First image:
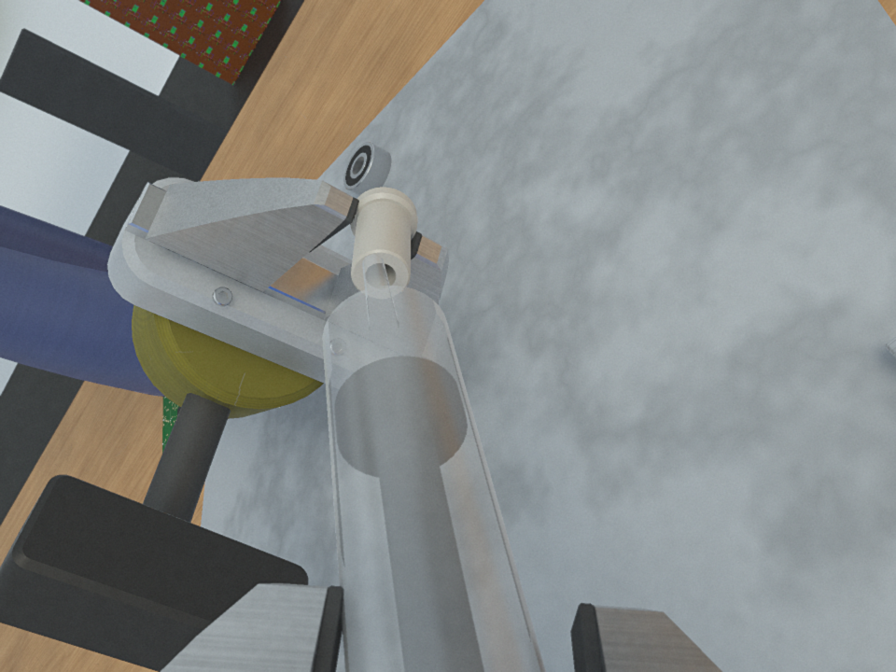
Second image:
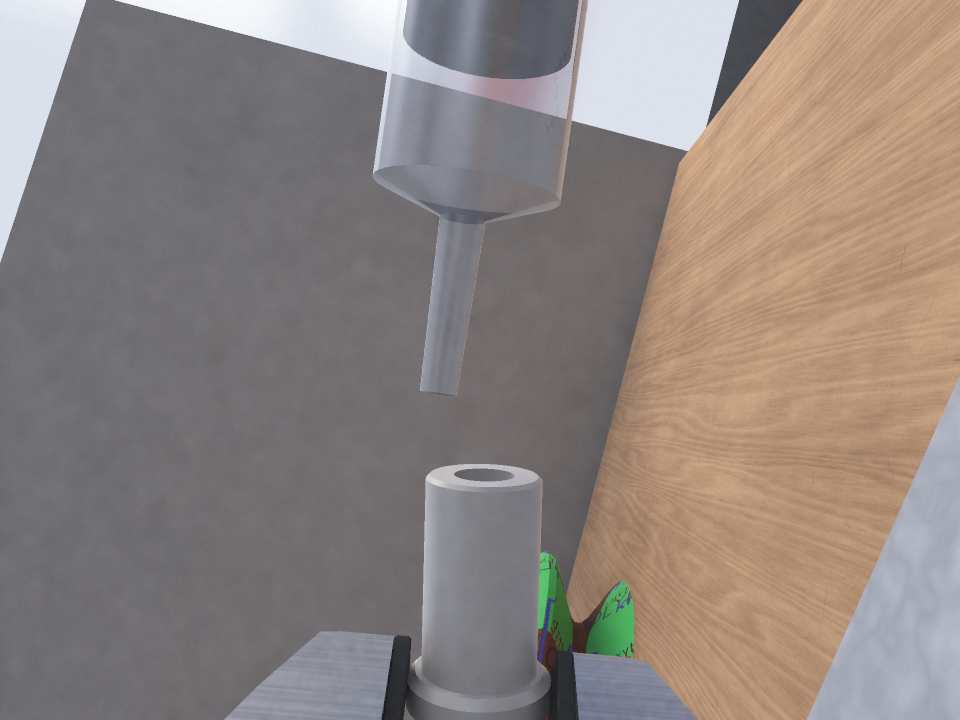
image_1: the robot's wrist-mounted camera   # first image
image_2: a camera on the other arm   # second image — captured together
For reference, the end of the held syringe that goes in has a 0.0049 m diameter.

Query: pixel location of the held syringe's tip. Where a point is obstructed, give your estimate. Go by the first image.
[373, 263]
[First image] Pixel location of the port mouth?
[380, 276]
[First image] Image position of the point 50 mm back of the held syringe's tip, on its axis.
[409, 471]
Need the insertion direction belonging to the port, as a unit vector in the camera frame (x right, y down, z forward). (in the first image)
[-0.03, -0.61, 0.79]
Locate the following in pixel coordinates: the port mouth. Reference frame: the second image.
[484, 474]
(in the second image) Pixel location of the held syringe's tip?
[438, 393]
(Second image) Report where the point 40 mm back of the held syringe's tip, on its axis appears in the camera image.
[490, 22]
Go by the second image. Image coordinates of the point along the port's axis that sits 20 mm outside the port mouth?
[489, 273]
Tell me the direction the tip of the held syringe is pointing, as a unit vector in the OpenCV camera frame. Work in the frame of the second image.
[-0.14, 0.99, -0.01]
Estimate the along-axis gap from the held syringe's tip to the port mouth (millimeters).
7.3 mm
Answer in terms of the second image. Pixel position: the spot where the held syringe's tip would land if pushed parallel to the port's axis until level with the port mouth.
[436, 461]
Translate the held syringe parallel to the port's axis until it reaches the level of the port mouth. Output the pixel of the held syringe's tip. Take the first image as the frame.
[374, 242]
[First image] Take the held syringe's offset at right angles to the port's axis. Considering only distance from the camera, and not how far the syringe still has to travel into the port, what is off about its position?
It is too close to the camera
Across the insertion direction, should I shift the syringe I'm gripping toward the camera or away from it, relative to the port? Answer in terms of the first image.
I should shift it away from the camera.
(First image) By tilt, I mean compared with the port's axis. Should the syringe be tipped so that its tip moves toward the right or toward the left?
Its tip should move toward the right.
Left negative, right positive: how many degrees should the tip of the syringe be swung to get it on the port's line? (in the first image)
8°
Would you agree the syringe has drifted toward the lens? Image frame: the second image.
No
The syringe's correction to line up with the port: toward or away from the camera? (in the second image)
Toward
